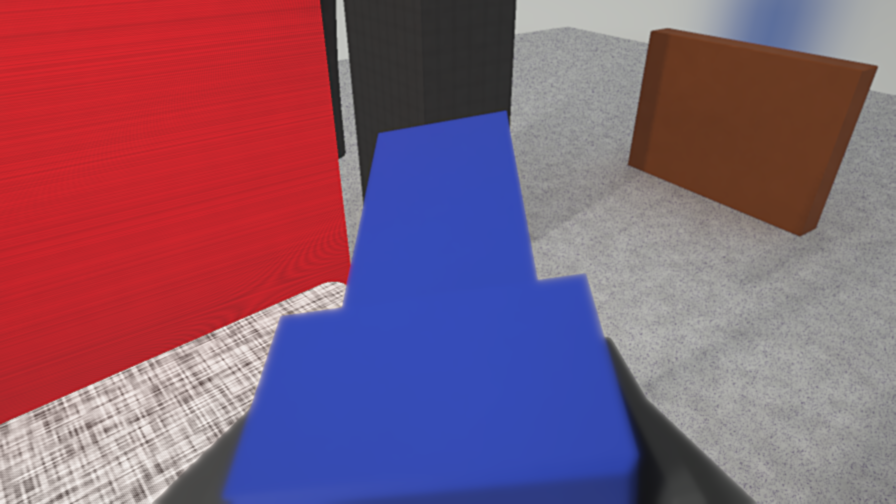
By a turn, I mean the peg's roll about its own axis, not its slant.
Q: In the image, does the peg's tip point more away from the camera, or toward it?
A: away

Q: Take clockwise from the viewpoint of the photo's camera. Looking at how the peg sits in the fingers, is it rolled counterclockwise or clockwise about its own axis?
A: counterclockwise

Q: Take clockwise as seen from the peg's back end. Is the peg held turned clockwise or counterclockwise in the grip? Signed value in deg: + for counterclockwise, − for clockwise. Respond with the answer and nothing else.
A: 10.4

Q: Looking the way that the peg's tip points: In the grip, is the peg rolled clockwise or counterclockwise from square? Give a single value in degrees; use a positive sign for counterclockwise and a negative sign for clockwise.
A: 10.4

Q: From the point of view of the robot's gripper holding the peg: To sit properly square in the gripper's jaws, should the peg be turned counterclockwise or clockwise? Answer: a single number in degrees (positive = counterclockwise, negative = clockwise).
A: -10.4
